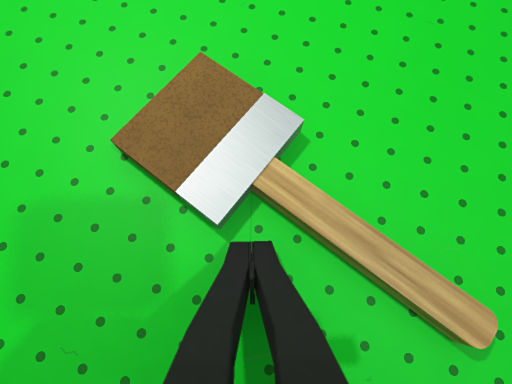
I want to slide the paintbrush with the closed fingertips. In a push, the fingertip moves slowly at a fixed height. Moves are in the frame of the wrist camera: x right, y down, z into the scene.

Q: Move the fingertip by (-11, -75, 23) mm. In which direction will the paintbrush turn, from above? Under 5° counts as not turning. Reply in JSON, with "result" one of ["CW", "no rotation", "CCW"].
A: {"result": "CW"}
